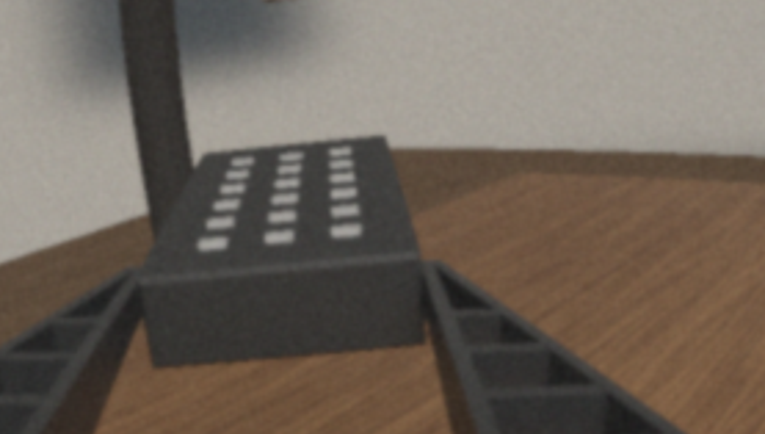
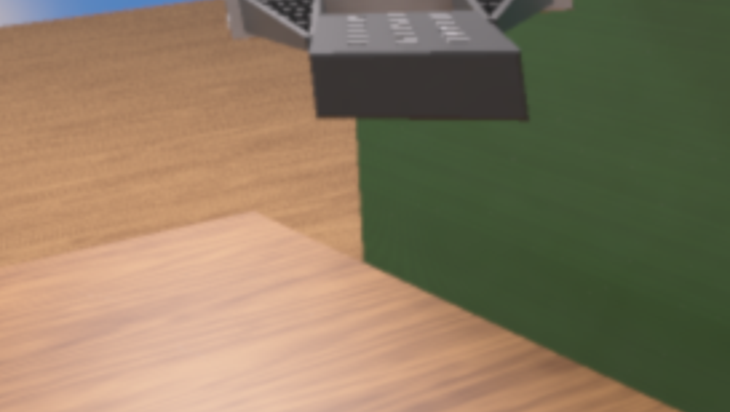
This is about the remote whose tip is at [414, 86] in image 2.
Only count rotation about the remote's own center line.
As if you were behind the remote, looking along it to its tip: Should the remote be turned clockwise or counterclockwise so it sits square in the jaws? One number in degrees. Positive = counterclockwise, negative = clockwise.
-4
